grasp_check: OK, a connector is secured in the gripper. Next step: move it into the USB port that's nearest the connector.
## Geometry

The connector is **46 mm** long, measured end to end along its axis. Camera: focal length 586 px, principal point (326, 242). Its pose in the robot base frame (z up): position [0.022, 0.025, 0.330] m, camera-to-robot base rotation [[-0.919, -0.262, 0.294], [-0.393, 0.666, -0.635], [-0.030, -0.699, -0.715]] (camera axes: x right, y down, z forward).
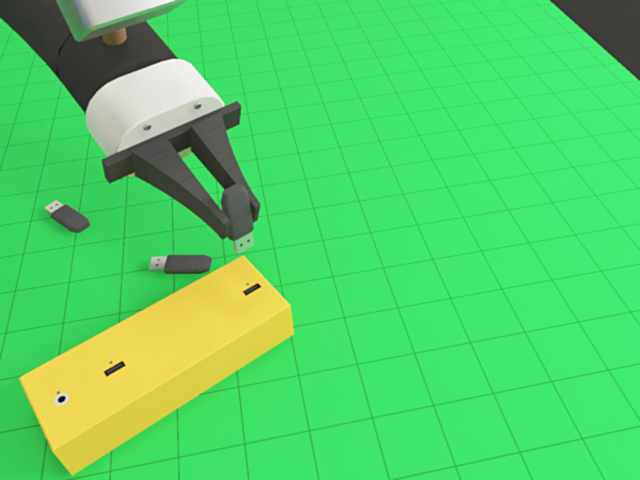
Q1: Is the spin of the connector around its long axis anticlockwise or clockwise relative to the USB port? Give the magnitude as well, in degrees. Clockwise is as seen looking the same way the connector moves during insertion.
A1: anticlockwise, 3°

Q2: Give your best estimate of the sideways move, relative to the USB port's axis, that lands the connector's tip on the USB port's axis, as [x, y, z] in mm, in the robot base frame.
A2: [0.1, -0.1, 0.0]

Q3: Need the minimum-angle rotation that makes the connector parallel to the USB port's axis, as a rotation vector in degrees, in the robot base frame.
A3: [-2, -2, 0]

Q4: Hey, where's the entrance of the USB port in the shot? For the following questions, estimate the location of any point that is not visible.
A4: (251, 289)

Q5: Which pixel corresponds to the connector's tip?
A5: (244, 248)

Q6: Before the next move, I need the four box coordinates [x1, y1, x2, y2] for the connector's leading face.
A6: [234, 241, 254, 254]

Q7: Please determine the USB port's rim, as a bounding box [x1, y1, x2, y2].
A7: [242, 282, 261, 296]

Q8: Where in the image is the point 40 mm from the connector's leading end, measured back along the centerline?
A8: (234, 196)

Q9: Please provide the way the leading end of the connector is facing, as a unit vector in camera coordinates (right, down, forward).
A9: [0.05, 0.74, 0.67]

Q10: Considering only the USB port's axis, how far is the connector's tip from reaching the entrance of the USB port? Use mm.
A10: 39.7 mm

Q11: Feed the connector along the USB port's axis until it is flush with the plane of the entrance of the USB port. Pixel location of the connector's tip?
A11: (252, 289)
